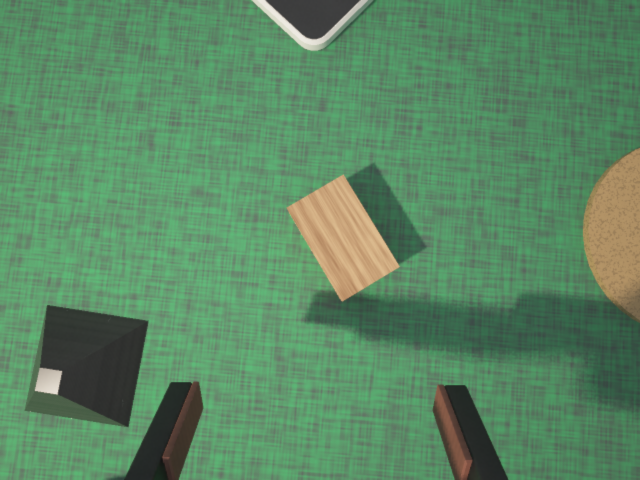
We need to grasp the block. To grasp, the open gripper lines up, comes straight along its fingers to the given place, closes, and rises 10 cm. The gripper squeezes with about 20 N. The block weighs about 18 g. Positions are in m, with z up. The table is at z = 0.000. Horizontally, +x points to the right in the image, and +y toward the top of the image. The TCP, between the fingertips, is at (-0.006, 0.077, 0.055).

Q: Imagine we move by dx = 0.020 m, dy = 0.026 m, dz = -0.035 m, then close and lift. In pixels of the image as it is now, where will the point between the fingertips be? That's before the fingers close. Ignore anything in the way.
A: (362, 310)

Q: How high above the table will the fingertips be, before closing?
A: 0.020 m

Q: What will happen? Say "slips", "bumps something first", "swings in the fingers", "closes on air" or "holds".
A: closes on air
